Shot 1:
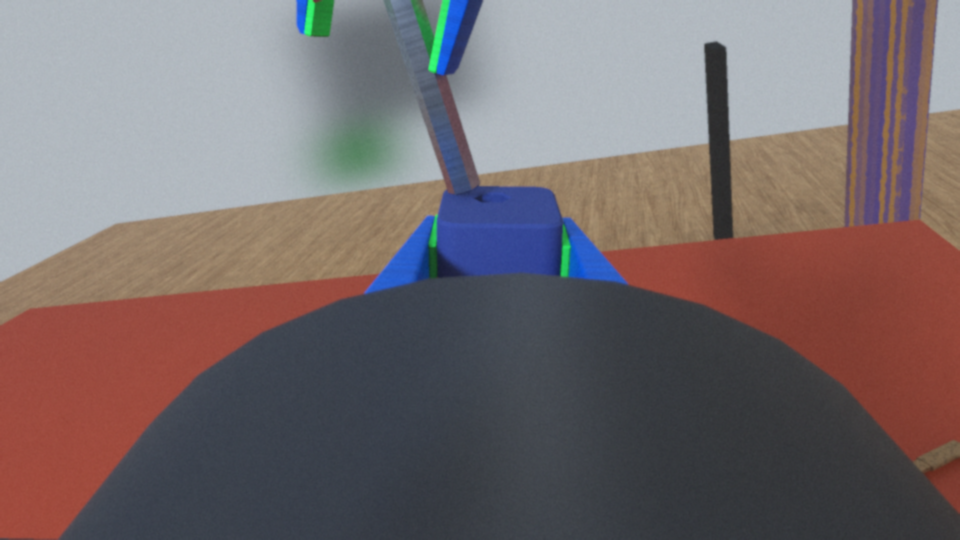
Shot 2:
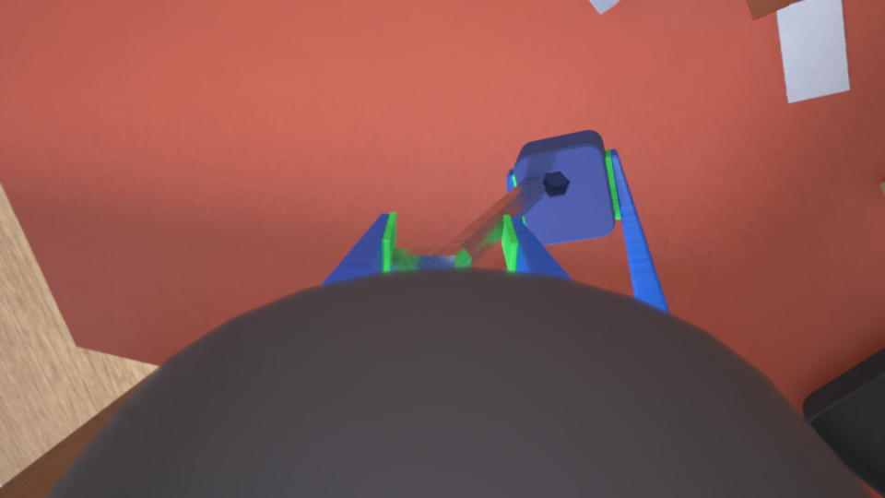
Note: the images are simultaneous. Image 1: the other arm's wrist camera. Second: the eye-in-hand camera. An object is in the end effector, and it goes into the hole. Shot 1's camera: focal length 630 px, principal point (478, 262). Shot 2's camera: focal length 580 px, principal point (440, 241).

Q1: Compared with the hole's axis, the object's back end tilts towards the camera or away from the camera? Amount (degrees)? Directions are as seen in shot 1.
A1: Away, 1 degree

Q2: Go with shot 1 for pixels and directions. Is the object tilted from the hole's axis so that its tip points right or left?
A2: Right

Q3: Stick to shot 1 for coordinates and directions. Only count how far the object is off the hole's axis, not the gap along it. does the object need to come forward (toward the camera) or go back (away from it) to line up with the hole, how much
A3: forward, 0.8 mm

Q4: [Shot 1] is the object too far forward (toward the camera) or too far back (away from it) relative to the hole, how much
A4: too far back, 0.8 mm

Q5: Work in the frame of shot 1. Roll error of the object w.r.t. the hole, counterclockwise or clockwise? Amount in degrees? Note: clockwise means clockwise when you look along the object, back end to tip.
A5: Clockwise, 1 degree
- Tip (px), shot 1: (465, 189)
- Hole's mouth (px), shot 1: (491, 197)
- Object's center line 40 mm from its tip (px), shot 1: (415, 40)
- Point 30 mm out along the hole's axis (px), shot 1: (493, 82)
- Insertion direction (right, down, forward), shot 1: [-0.01, 0.92, 0.38]
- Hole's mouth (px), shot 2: (555, 184)
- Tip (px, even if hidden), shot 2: (534, 187)
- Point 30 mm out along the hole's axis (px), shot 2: (549, 215)
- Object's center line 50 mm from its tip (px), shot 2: (466, 249)
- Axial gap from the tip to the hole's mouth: 1.8 mm
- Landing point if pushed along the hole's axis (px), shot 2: (534, 186)
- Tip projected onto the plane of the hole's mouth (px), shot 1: (465, 196)

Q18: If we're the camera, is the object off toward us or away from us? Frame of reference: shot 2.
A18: away from us

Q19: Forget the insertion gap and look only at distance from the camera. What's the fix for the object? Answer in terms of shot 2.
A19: Move it toward the camera.
